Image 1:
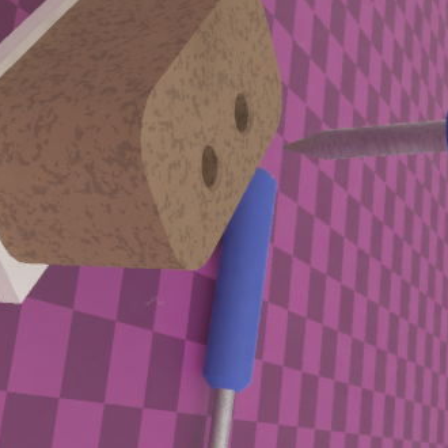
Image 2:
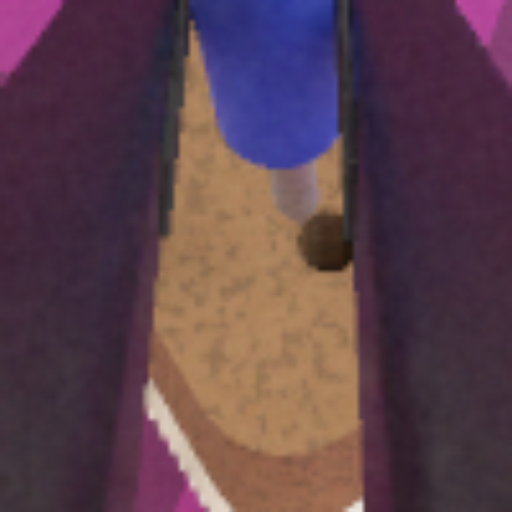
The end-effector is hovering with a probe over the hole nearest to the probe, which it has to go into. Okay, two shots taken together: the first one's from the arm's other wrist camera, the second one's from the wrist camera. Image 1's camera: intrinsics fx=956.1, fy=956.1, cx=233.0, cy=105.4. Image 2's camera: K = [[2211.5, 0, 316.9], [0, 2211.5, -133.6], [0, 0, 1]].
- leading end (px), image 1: [284, 148]
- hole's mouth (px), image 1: [212, 166]
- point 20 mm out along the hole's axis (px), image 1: [352, 165]
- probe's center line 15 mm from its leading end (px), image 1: [396, 139]
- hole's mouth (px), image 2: [329, 239]
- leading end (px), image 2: [300, 222]
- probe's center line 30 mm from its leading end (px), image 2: [275, 73]
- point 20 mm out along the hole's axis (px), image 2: [330, 152]
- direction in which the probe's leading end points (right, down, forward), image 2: [0.06, 0.50, 0.86]
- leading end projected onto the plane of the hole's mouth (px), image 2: [301, 270]
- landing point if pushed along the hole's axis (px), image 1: [202, 149]
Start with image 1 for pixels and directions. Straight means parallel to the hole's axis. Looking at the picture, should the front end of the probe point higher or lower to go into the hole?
higher
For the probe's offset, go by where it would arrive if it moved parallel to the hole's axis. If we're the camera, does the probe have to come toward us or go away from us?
away from us
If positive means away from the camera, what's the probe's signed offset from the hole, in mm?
-3.0 mm
